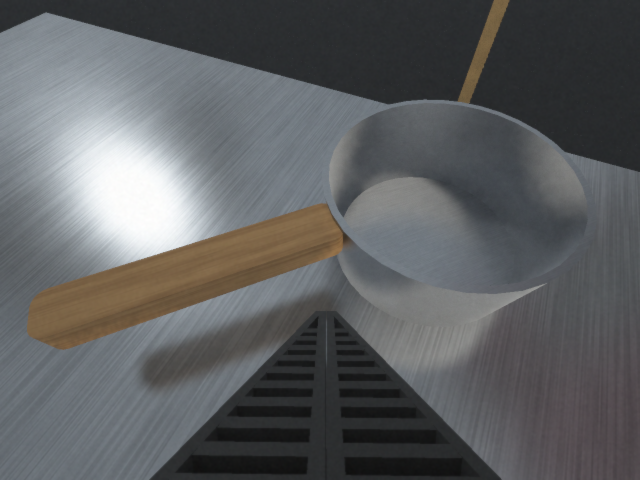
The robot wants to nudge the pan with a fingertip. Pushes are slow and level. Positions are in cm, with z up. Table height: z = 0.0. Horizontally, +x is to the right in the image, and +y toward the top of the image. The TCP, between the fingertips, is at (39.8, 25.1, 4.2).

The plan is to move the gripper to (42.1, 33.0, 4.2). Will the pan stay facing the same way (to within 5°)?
No.
